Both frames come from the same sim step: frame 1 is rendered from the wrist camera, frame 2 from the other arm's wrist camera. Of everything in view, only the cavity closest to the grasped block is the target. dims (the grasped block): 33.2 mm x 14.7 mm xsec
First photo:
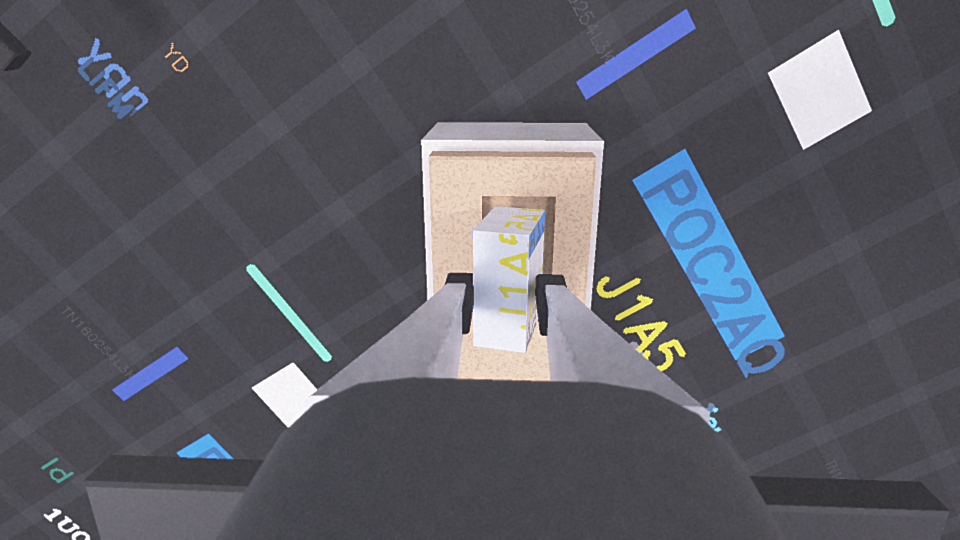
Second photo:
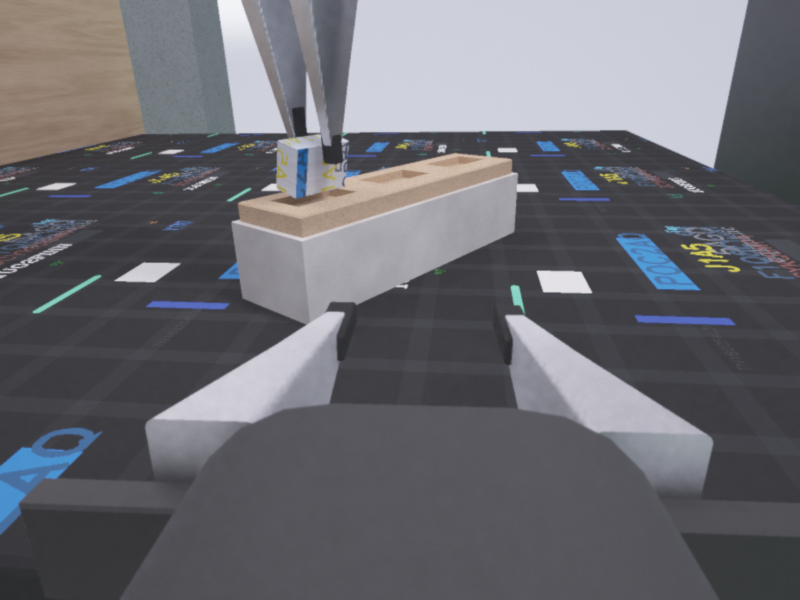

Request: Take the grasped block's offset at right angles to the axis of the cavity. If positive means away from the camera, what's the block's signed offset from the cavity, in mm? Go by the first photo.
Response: -1.2 mm

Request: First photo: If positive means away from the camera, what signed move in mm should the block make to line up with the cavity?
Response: +1.2 mm

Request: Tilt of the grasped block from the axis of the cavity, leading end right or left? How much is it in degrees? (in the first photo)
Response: right, 12.3°

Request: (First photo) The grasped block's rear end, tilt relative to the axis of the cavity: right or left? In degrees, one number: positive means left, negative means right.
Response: 12.3

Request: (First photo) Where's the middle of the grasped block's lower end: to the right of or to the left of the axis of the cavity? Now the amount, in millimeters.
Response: right, 0.4 mm

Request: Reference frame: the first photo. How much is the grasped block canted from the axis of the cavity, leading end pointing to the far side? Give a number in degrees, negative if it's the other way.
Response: 0.9
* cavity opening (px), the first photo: (517, 260)
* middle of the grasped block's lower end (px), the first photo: (518, 261)
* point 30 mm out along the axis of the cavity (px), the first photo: (518, 301)
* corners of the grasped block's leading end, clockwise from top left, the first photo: (495, 206), (545, 209), (540, 314), (494, 309)
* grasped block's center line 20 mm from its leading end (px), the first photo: (503, 287)
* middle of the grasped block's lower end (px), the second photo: (311, 187)
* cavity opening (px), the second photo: (314, 196)
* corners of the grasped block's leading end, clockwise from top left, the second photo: (276, 188), (325, 177), (344, 186), (295, 198)
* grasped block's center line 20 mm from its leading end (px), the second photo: (313, 149)
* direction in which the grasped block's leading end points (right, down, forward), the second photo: [-0.14, 0.84, 0.52]
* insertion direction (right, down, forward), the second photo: [0.02, 0.92, 0.40]
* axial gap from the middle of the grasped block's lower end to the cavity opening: 4.6 mm
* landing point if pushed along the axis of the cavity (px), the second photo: (312, 196)
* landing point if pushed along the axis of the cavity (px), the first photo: (518, 256)

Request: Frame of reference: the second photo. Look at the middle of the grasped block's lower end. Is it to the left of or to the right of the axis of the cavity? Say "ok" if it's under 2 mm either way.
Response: ok

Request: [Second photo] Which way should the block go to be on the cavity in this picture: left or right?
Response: right

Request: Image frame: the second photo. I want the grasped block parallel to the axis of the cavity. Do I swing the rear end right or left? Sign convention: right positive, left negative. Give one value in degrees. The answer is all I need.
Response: -7.8
